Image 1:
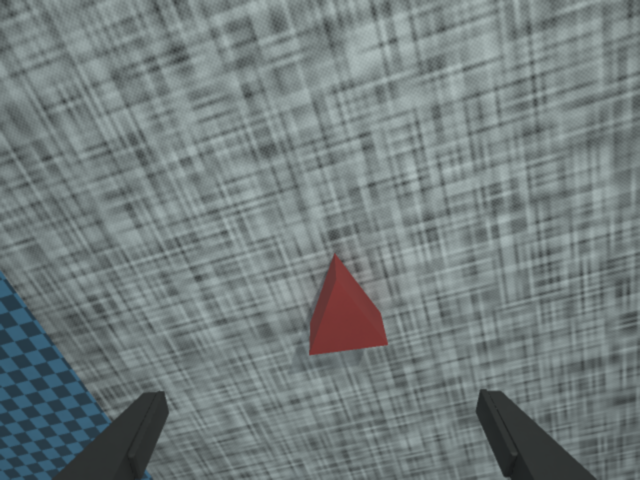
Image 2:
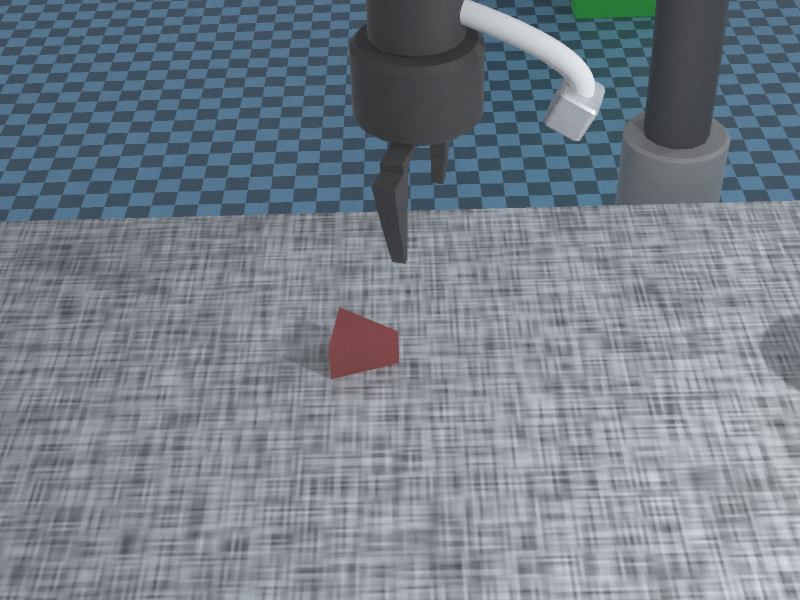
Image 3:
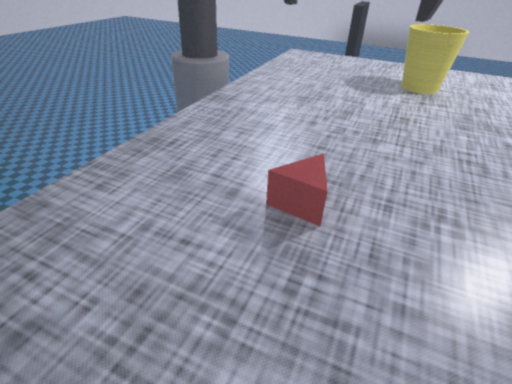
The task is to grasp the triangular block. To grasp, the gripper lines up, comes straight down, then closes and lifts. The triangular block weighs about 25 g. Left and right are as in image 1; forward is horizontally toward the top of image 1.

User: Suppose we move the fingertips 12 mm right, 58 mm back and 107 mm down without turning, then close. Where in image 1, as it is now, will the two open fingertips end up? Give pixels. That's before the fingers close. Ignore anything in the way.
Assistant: (268, 330) and (415, 329)

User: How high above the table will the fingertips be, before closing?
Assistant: 12 mm

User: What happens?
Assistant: It's held firmly, and lifts cleanly.

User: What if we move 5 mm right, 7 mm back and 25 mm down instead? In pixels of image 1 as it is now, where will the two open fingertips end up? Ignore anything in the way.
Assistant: (210, 358) and (460, 357)

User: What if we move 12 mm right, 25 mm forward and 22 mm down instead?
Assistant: (221, 280) and (506, 278)

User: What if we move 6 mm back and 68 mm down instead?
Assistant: (223, 288) and (419, 287)

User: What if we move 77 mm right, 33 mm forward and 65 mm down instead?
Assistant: (411, 204) and (631, 203)

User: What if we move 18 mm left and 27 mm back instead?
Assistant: (122, 466) and (403, 465)

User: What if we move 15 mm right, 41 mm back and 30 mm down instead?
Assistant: (249, 421) and (470, 419)

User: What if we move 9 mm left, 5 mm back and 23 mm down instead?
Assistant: (166, 357) and (421, 355)

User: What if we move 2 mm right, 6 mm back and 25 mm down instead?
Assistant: (203, 357) and (454, 355)
